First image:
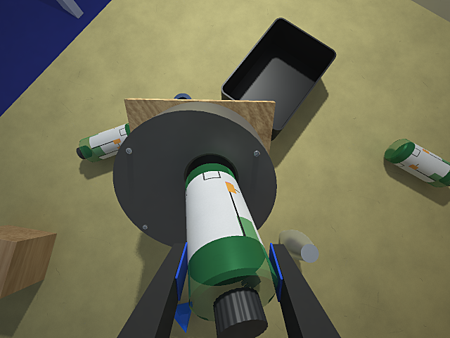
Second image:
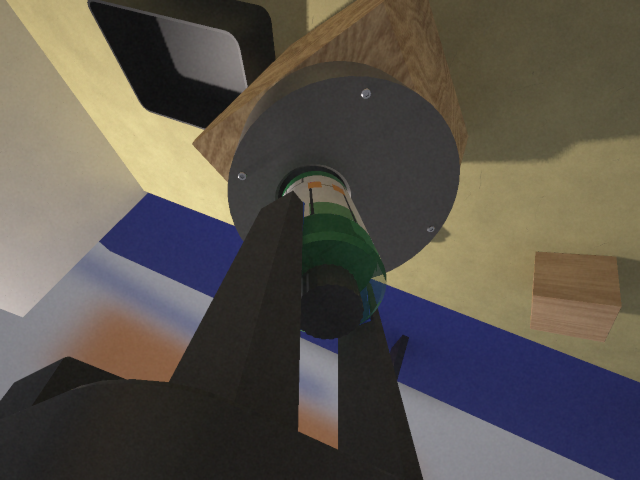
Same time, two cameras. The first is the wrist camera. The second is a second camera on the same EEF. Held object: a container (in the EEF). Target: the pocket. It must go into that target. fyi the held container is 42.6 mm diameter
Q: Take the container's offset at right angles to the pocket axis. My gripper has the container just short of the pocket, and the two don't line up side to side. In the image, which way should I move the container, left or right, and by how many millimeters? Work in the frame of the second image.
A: Left, 1 mm
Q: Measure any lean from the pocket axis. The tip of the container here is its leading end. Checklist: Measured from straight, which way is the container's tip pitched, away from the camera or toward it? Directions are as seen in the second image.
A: The tip is pitched 13° away from the camera.
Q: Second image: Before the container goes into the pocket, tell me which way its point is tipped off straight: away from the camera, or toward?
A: Away
